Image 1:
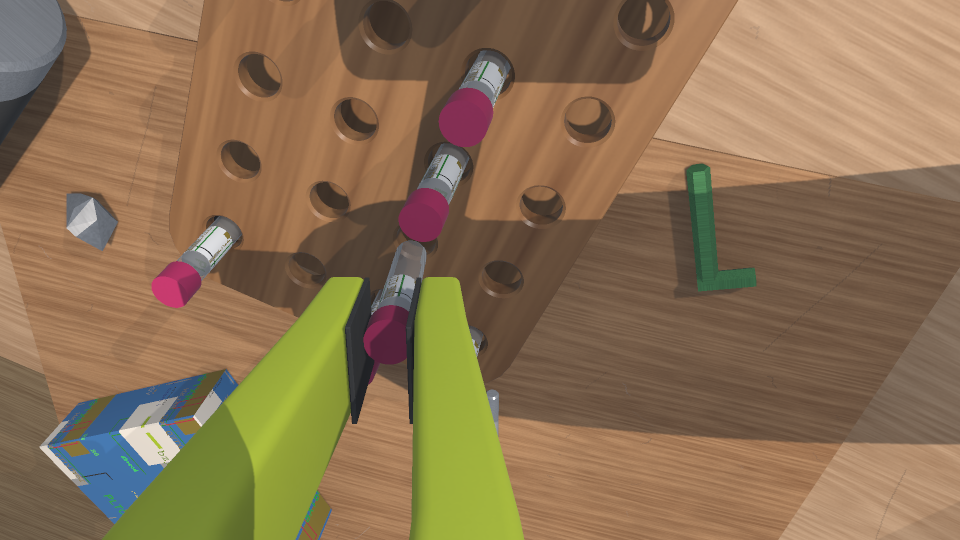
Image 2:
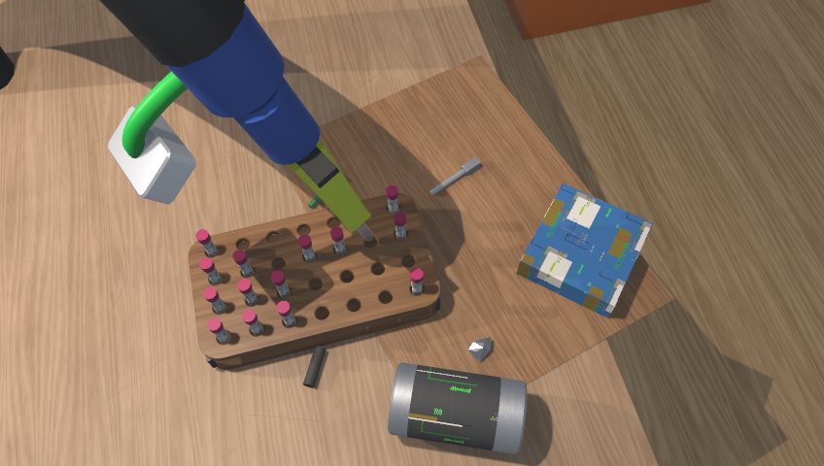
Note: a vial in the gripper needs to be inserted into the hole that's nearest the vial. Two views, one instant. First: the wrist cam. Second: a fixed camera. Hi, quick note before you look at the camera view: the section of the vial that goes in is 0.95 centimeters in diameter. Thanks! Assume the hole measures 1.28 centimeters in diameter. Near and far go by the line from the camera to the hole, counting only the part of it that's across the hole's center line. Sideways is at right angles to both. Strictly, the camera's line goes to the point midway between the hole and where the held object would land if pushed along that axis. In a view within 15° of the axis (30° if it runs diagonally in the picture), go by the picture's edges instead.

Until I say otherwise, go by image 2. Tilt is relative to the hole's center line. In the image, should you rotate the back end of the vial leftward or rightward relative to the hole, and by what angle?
Rightward, 17°
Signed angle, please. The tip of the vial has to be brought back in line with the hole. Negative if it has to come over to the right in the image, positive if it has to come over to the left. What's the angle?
17°
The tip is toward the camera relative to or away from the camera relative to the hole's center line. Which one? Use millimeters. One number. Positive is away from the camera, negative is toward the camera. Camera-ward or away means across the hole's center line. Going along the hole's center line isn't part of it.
1
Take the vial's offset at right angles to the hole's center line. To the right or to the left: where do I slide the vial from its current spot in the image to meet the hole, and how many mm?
To the right, 1 mm
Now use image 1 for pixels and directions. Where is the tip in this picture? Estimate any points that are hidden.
(411, 254)
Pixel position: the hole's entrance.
(415, 241)
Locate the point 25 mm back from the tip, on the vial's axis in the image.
(403, 285)
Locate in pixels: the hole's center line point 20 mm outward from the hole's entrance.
(398, 277)
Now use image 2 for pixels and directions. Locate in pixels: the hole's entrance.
(370, 241)
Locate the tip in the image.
(369, 237)
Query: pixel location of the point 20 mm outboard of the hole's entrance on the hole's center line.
(369, 231)
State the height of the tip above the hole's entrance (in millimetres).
8
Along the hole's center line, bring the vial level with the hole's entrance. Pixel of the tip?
(370, 240)
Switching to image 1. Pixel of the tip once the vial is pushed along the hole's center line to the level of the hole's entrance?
(417, 240)
